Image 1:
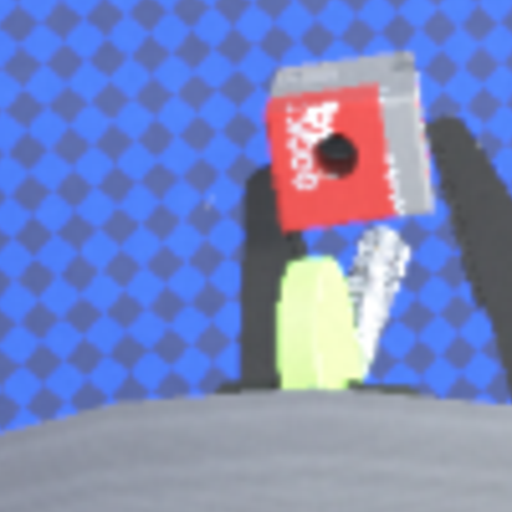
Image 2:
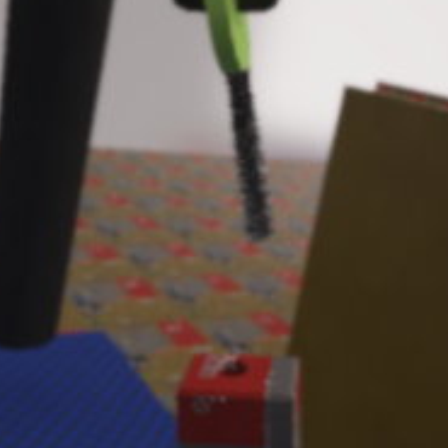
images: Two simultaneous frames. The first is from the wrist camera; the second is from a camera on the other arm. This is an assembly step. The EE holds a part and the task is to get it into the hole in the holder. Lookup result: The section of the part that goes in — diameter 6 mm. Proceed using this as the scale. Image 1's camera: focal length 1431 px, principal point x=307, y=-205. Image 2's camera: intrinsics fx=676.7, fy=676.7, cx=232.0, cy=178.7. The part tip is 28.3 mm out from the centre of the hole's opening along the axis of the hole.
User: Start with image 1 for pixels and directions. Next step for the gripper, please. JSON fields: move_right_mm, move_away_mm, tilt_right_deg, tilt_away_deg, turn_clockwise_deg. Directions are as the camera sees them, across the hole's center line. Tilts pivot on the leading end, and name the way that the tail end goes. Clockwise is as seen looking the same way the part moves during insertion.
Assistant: {"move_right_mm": -7.2, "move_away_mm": -2.8, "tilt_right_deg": 8, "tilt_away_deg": 0, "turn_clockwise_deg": 0}
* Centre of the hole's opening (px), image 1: x=335, y=156
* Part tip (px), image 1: x=383, y=250
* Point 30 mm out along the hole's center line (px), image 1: x=326, y=228
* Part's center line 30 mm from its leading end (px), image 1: x=342, y=353
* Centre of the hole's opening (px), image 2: x=232, y=368
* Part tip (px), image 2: x=261, y=237
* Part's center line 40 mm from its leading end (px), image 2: x=229, y=18
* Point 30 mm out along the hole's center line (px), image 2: x=230, y=222
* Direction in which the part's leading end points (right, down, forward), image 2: [0.15, 0.98, 0.14]
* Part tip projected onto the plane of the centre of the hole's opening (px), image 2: x=262, y=380
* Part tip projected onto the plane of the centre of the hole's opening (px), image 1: x=384, y=180

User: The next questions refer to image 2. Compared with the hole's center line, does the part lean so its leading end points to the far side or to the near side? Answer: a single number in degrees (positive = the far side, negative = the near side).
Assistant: -2

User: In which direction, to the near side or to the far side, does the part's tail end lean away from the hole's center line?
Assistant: Far side
